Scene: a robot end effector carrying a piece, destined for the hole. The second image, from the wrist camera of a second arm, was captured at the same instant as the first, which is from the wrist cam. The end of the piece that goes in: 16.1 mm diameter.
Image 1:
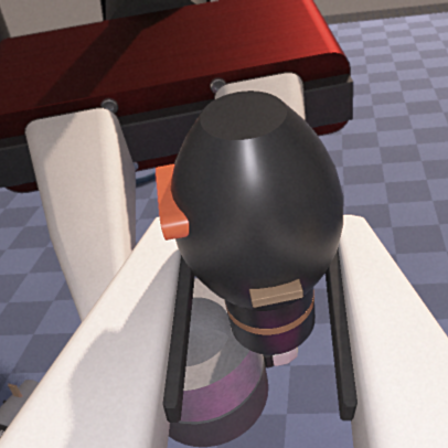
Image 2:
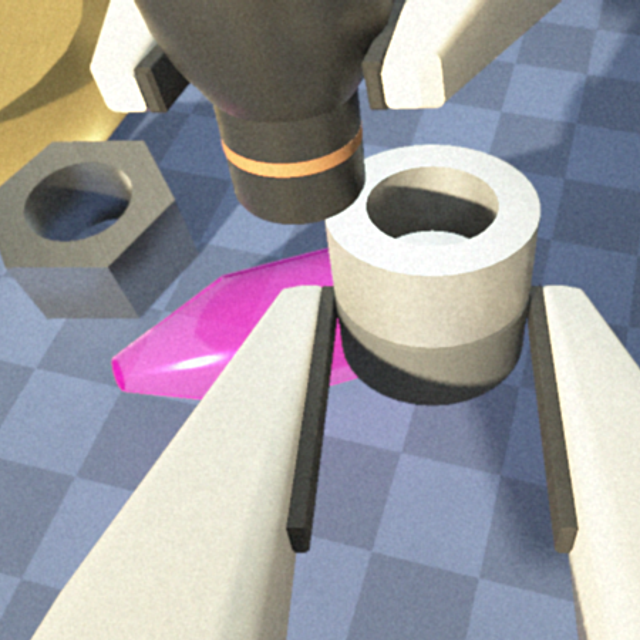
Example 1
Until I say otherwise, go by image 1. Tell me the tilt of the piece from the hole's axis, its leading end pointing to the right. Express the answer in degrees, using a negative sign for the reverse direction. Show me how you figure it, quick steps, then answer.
Leading end at (273, 321)
30 mm back along its center line: (256, 202)
If it were straight, that would be at (254, 203)
The difference has a component of 2.1 px to the right
At about 6.59 px/mm, that's 2.1 / 6.59 = 0.3 mm
Its tail end leans asin(0.3 / 30) = 1° that way, so its leading end points to the left
So: -1
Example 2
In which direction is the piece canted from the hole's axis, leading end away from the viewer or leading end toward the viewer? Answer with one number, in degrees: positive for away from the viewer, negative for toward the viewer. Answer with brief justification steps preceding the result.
If it were straight, the piece would be seen about 37° from end-on
It's seen about 37° from end-on
Its tail end leans 37 - 37 = 0°
So: 0
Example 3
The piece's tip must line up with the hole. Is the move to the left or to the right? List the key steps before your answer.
Leading end at (273, 321), hole at (188, 330)
Gap along the axis ≈ 0.7 mm
Pushed straight in, it lands at (273, 323)
Its miss has a component of 83.8 px to the right
Scale that way ≈ 5.26 px/mm
Offset = 83.8 / 5.26 = 15.9 mm
So: left
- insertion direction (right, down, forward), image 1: [0.09, 0.67, 0.74]
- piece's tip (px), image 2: (301, 186)
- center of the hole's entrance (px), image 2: (432, 203)
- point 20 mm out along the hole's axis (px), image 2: (432, 43)
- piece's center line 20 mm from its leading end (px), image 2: (275, 25)
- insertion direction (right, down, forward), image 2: [0.00, 0.69, 0.73]
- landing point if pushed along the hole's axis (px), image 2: (302, 191)
